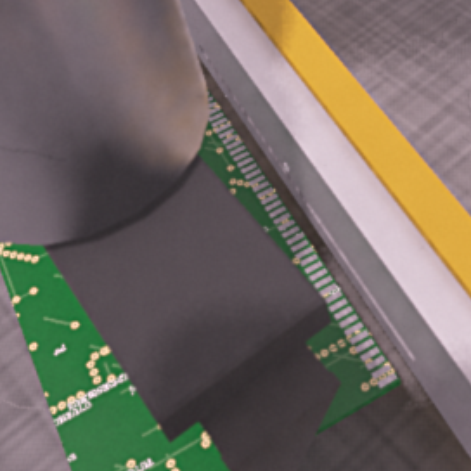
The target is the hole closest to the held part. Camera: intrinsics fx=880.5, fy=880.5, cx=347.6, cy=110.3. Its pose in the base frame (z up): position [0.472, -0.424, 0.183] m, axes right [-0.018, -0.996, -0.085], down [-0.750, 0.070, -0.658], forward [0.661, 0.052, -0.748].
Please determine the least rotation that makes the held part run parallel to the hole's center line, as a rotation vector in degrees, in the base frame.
[0, 0, 0]
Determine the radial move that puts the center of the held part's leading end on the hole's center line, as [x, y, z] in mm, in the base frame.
[1.5, 0.8, 2.3]
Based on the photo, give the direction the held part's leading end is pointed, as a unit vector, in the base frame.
[0.48, -0.87, 0.00]
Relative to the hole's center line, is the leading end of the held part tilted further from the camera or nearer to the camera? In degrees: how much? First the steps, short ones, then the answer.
If it were straight, the held part would be seen about 81° from end-on
It's seen about 81° from end-on
Its tail end leans 81 - 81 = 0°
Answer: 0°
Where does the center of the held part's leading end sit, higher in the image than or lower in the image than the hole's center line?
lower
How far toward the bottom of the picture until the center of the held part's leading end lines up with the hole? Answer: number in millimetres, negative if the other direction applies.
-2.7
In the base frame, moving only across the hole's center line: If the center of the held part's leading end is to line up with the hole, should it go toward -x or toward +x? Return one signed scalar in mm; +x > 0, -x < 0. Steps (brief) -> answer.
Move toward the bottom of the picture ≈ -2.7 mm, along [-0.71, -0.39, -0.59]
Move further from the camera ≈ -0.9 mm, along [0.52, 0.29, -0.81]
x: -2.7 × -0.71 + -0.9 × 0.52 = 1.4 mm
Answer: 1.4
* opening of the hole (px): x=290, y=179
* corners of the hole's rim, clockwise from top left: x=201, y=47, x=409, y=350, x=410, y=356, x=203, y=54
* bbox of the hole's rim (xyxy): [201, 47, 410, 356]
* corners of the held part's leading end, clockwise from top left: x=194, y=68, x=394, y=369, x=394, y=372, x=196, y=73
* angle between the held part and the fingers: 90°
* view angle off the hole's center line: 79°
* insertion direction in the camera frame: [0.86, -0.42, 0.27]
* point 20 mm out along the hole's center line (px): x=206, y=222
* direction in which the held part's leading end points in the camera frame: [0.86, -0.42, 0.27]
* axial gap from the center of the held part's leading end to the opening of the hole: 3.7 mm
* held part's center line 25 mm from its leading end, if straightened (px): x=173, y=253
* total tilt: 0°
